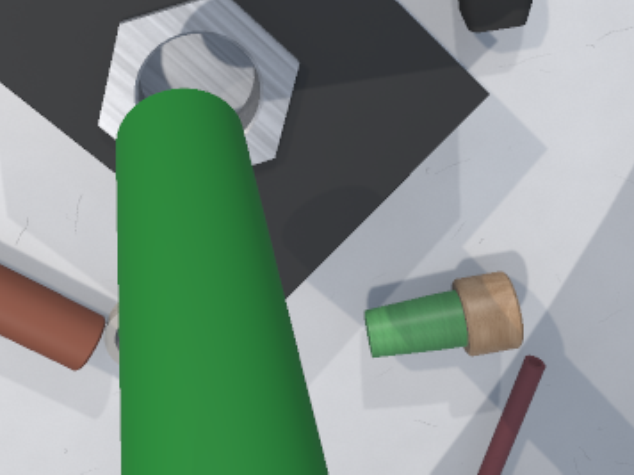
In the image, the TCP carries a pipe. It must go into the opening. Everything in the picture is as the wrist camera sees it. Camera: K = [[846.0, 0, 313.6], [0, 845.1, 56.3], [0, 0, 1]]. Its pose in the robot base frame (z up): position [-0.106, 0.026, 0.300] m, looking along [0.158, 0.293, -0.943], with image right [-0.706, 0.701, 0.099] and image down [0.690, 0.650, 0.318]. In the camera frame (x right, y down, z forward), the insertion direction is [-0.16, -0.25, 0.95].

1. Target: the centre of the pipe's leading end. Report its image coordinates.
(180, 142)
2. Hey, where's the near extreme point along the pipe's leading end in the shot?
(176, 88)
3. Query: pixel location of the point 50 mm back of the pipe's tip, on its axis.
(204, 321)
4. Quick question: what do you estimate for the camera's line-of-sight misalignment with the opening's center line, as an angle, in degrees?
17°
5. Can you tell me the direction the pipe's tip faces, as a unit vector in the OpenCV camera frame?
[-0.21, -0.48, 0.85]
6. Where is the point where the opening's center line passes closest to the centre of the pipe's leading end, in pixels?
(205, 140)
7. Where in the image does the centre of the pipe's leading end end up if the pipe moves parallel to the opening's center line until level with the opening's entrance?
(179, 95)
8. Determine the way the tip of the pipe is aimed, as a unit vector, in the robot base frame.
[-0.05, -0.21, -0.98]
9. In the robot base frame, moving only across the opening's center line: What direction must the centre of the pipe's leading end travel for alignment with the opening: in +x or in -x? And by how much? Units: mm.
-x, 4 mm
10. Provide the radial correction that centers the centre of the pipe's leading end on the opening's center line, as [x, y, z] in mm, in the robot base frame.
[-3.7, 3.5, -0.3]
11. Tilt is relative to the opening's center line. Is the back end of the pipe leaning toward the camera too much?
No
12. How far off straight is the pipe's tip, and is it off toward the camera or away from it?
15°, toward the camera
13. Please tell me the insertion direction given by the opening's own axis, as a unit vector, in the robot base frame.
[0.09, 0.00, -1.00]
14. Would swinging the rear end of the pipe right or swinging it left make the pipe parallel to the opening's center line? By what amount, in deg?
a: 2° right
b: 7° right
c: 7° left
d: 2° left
d
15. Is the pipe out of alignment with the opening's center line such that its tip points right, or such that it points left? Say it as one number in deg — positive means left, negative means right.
2
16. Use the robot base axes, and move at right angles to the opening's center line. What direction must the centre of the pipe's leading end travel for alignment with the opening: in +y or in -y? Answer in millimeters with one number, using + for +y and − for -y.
4
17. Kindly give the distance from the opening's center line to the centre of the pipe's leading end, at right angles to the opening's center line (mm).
5 mm
